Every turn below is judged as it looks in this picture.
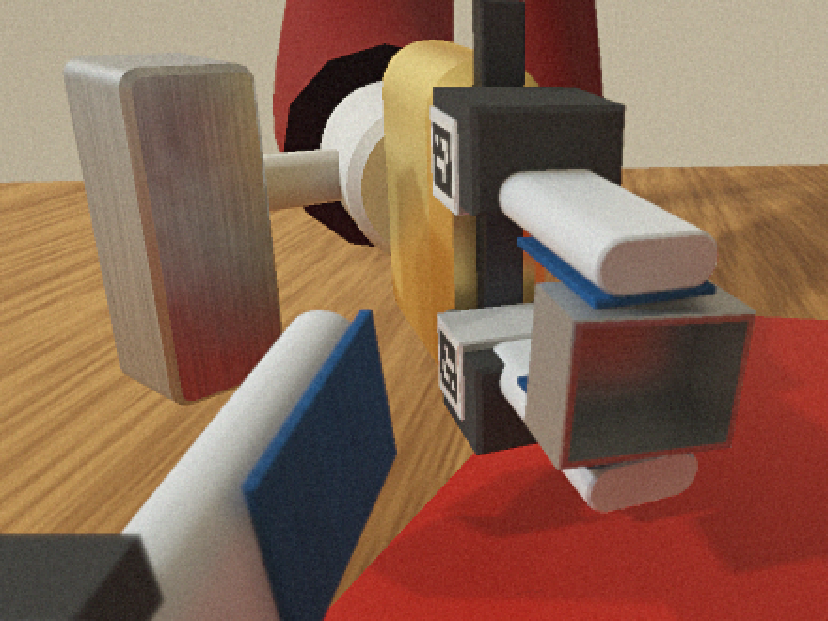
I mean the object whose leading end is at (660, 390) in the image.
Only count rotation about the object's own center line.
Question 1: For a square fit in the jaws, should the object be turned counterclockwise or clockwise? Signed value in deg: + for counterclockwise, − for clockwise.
4
